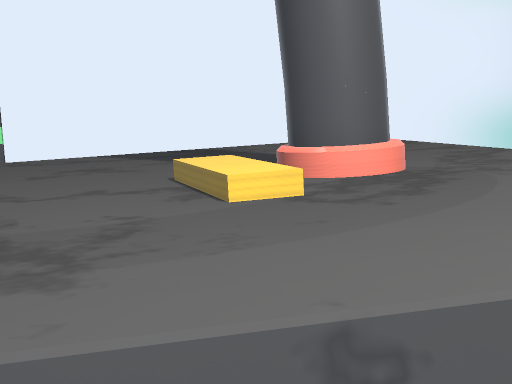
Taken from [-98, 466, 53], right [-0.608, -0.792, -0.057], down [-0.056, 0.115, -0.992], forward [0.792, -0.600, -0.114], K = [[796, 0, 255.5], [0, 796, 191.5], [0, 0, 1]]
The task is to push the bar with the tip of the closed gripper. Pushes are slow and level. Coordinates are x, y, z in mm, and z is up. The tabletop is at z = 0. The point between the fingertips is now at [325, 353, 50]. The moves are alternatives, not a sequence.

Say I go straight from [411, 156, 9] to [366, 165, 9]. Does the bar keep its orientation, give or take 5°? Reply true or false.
true

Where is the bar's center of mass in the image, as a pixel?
[229, 174]

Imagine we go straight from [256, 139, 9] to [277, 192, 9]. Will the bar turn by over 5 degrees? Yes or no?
Yes

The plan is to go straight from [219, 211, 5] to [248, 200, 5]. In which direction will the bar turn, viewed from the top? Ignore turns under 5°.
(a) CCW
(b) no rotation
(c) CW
b

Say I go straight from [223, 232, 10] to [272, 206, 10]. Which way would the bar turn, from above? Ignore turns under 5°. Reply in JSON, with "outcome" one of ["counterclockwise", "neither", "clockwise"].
{"outcome": "neither"}

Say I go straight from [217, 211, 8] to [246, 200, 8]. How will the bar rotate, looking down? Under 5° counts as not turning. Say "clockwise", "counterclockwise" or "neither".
neither

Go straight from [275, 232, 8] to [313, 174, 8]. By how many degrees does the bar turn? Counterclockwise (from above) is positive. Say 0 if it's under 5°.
9

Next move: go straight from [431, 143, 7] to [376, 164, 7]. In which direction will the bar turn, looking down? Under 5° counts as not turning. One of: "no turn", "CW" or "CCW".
no turn

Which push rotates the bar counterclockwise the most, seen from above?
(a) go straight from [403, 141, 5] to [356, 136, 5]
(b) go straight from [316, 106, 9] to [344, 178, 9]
(b)
